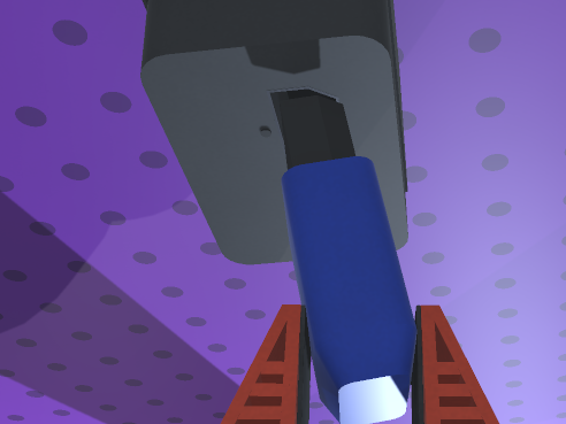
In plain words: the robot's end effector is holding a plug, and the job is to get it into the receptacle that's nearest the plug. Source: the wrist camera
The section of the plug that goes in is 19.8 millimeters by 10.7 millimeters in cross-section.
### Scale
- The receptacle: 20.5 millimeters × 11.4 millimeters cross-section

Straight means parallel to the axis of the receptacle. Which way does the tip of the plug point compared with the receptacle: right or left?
Left

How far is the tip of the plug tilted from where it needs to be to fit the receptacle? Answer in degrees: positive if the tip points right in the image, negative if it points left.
-9°

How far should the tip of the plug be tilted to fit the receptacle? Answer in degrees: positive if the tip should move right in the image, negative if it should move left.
+9°

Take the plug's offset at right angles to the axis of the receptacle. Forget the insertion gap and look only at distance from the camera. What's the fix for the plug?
Move it away from the camera.

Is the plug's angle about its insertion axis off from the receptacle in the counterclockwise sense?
No.

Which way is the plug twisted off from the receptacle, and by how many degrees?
Clockwise, 6°

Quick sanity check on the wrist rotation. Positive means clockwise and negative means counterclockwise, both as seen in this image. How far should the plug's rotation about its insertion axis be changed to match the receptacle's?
-6°
